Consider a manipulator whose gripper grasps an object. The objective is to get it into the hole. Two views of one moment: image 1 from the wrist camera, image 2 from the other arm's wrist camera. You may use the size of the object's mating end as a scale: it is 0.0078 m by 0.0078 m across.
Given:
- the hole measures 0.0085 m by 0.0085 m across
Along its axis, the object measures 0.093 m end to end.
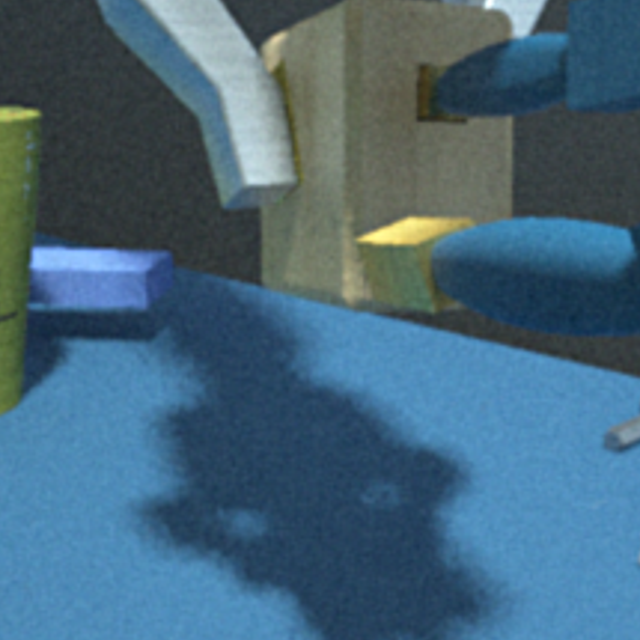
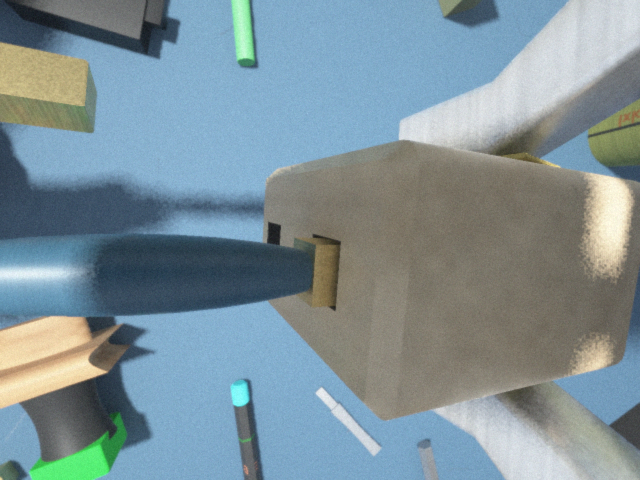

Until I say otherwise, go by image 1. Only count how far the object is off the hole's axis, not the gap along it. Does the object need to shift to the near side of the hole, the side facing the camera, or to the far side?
far
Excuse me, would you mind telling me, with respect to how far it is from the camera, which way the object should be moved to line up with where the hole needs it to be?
Farther from the camera
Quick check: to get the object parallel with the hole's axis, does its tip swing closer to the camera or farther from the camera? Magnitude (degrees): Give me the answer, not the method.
0°
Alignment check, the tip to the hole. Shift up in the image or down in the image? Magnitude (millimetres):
Up, 2 mm
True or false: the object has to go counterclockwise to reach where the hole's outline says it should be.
False.
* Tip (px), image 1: [390, 259]
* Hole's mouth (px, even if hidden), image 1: [441, 246]
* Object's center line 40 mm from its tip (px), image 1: [579, 278]
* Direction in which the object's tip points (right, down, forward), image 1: [-0.43, -0.06, 0.90]
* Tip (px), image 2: [91, 98]
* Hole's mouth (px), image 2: [272, 245]
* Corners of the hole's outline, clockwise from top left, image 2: [268, 222], [280, 226], [278, 270], [266, 262]
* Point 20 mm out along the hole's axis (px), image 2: [162, 243]
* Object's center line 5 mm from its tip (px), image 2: [51, 92]
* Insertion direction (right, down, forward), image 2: [0.91, 0.02, 0.42]
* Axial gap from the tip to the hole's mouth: 31 mm
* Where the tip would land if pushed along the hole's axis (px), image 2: [278, 129]
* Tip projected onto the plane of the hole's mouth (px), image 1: [307, 250]
